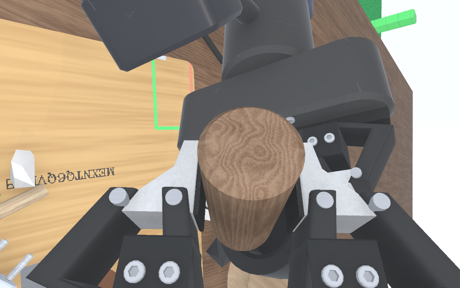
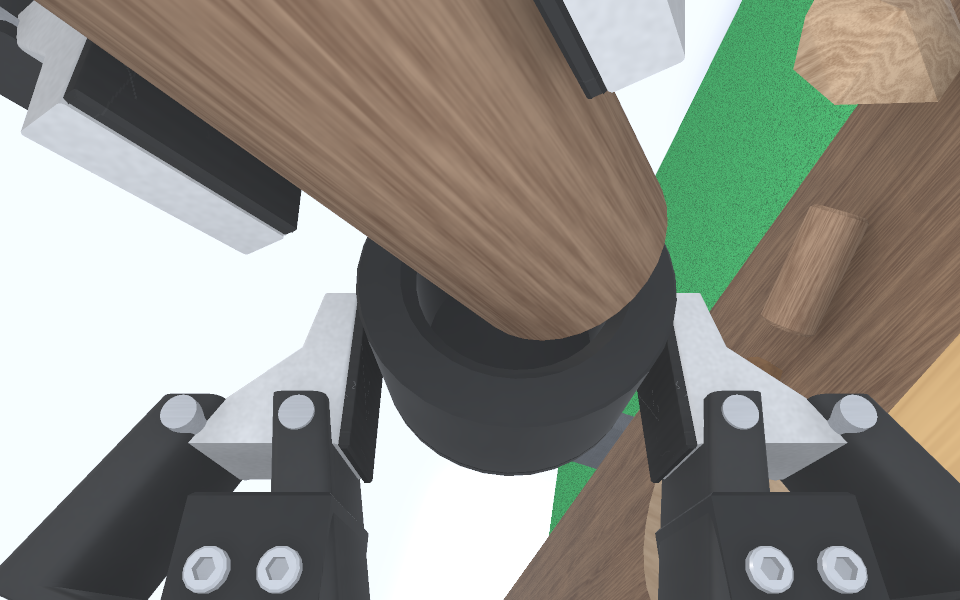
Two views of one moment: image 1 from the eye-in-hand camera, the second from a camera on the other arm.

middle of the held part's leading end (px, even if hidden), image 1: (241, 219)
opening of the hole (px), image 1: (259, 221)
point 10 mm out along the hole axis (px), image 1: (249, 216)
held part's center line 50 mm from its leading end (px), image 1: (248, 170)
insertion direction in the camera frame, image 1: [0.50, 0.44, 0.75]
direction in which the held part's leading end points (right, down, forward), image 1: [0.00, 0.53, 0.85]
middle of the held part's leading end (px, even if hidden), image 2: (562, 244)
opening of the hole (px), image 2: (515, 270)
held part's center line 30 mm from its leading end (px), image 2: (429, 88)
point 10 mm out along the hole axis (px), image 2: (519, 226)
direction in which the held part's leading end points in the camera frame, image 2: [0.50, 0.38, 0.78]
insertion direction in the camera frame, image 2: [0.00, 0.50, 0.87]
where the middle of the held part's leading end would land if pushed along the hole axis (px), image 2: (557, 269)
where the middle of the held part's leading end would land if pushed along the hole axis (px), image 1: (247, 222)
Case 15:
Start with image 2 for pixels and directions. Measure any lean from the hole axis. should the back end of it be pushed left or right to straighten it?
right
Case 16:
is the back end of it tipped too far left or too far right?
left
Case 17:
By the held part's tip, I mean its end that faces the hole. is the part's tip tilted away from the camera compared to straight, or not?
yes
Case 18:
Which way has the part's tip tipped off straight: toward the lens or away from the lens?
Away from the lens, by 9°.
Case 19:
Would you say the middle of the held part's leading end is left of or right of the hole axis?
right
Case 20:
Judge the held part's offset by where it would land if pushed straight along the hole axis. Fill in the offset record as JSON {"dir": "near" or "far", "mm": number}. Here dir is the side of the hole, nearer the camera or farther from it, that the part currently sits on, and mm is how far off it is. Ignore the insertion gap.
{"dir": "far", "mm": 1}
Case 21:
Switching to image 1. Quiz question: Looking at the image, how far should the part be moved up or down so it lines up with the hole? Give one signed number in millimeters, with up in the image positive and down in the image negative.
+3 mm
